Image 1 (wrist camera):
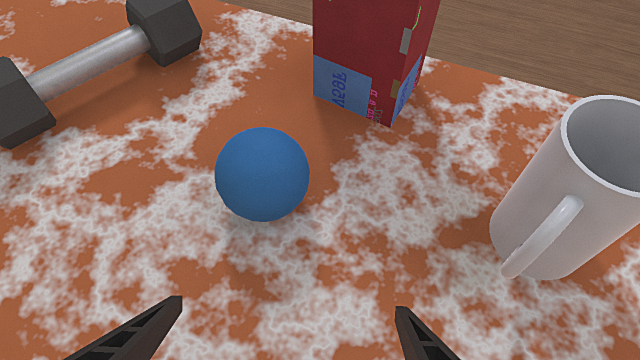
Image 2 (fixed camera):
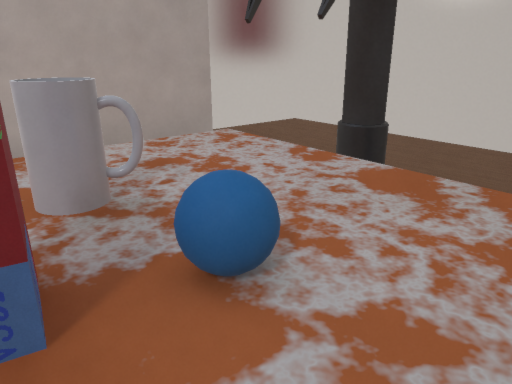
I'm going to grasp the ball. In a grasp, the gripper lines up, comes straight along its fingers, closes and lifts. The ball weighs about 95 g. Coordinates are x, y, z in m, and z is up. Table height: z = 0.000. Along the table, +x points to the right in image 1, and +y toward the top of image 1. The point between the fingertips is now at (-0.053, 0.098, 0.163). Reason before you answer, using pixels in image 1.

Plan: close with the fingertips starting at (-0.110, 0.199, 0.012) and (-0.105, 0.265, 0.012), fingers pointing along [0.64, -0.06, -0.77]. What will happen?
Open fingertips: (223, 227) and (240, 152)
Their height above the table: 0.012 m
Way in: clear.
The fingers overlap it by 0.015 m from their tips.
They only catch its edge, so the first finger pushes it aside.
Answer: A finger catches its edge, and pushes it aside.
